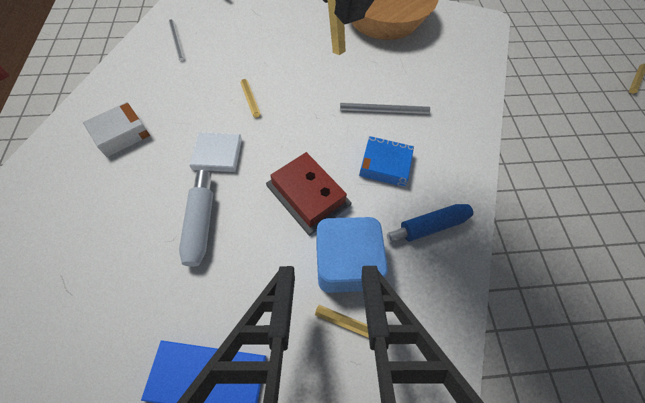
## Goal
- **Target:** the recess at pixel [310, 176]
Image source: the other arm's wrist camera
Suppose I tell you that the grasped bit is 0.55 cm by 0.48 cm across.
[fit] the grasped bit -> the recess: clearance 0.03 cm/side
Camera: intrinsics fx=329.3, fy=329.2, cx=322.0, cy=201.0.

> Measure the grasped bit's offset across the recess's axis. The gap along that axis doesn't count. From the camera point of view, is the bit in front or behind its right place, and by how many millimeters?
Behind, 7.1 mm
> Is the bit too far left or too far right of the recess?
right
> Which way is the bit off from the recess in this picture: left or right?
right
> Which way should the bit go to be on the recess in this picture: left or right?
left
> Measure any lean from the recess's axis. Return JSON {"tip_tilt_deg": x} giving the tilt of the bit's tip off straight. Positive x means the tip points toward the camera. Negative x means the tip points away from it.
{"tip_tilt_deg": -11}
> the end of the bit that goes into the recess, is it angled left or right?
right
